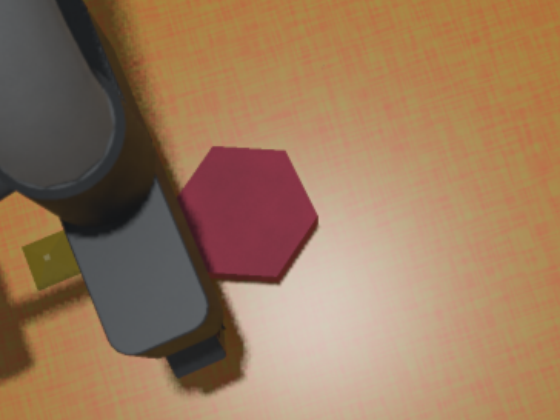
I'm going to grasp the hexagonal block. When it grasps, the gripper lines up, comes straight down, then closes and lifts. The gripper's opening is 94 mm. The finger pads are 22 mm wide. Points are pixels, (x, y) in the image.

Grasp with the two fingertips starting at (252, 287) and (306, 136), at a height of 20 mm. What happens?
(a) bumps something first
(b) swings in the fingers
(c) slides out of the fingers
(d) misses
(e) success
e
